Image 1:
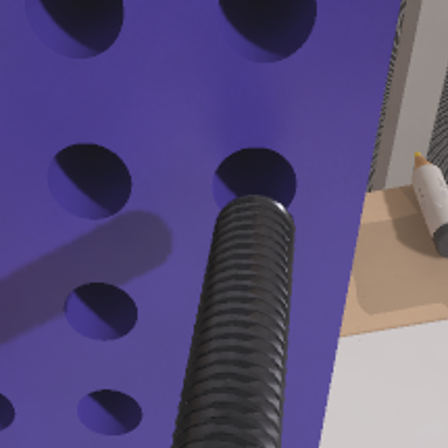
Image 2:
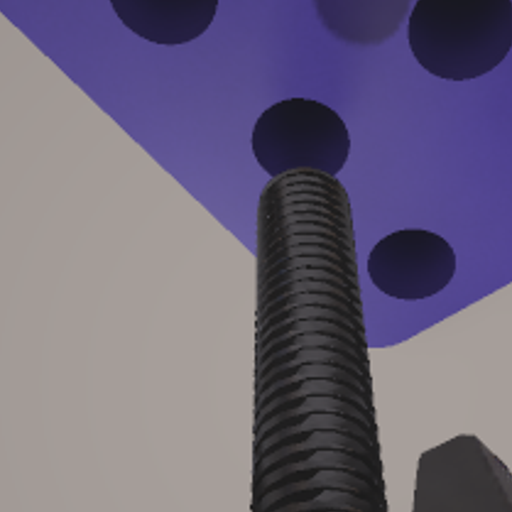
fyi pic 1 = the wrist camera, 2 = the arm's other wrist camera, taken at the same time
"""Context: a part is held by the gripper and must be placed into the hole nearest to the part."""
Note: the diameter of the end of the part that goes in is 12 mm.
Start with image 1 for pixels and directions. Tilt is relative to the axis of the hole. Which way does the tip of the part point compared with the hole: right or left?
Right
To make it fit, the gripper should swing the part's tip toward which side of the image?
Left
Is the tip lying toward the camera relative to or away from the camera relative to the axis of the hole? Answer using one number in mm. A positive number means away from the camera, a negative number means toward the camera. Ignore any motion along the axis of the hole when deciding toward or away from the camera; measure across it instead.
-1.3
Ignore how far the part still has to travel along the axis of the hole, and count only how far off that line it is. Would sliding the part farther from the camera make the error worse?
No
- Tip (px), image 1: (254, 228)
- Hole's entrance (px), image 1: (254, 186)
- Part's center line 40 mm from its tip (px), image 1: (228, 429)
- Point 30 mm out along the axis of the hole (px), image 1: (261, 304)
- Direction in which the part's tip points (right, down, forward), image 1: [0.12, -0.70, 0.70]
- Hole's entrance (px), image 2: (300, 143)
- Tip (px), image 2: (303, 206)
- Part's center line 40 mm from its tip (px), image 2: (314, 422)
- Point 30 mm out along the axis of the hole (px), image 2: (286, 281)
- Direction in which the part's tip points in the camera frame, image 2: [-0.06, -0.65, 0.75]
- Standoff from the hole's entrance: 13.9 mm
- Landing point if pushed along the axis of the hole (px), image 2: (309, 148)
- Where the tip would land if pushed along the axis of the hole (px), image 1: (252, 179)
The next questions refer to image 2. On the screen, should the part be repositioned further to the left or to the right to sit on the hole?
It should be repositioned further to the left.
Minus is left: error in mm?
1.2 mm
